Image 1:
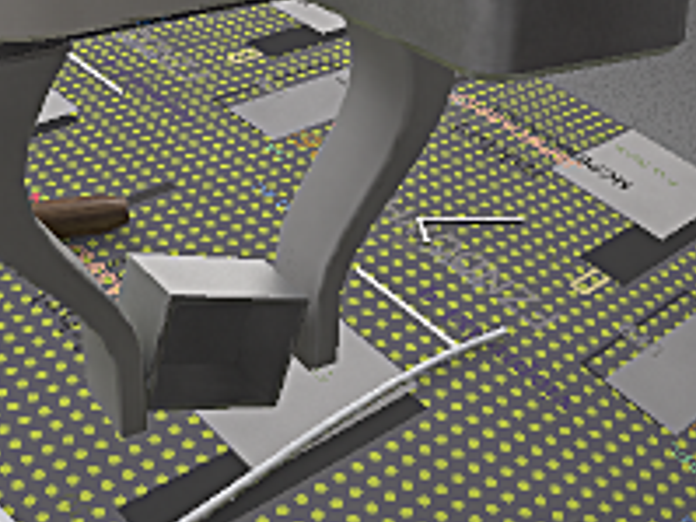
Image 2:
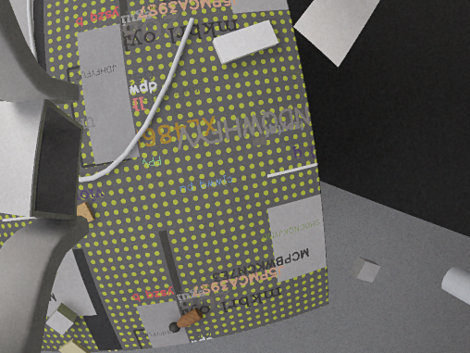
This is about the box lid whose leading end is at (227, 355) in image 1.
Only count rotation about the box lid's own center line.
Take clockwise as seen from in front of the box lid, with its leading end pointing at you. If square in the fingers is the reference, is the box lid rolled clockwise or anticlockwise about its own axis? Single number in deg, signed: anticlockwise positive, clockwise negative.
-19

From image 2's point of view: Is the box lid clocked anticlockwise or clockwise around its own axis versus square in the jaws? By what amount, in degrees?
Clockwise, 19°

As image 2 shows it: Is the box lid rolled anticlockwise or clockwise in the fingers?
Clockwise

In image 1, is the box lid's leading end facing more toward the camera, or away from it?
Toward
